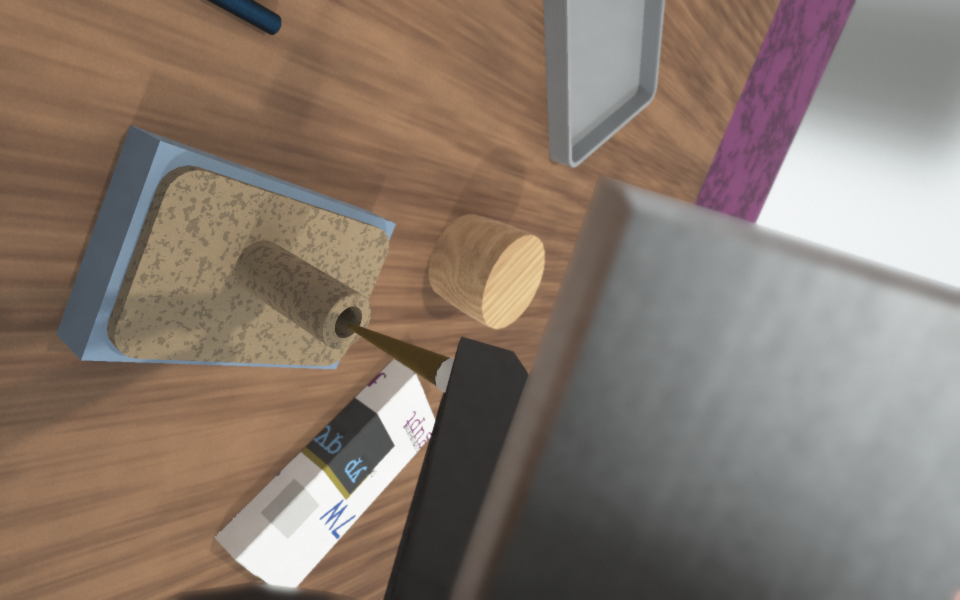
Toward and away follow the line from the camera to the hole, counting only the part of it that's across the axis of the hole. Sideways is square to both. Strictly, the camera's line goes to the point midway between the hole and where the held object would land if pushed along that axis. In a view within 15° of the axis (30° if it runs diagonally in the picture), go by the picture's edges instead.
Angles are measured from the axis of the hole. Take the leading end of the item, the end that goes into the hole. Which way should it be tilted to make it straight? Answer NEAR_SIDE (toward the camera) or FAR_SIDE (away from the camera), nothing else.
NEAR_SIDE
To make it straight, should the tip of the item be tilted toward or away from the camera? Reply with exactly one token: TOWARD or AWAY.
TOWARD
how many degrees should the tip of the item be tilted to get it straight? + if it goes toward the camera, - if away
+3°
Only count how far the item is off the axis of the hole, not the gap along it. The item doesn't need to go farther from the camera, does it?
Yes, it does.
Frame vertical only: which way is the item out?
Toward the bottom
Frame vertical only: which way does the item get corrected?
Toward the top
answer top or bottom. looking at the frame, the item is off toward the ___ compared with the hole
bottom
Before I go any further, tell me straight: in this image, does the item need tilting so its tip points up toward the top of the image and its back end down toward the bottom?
Yes
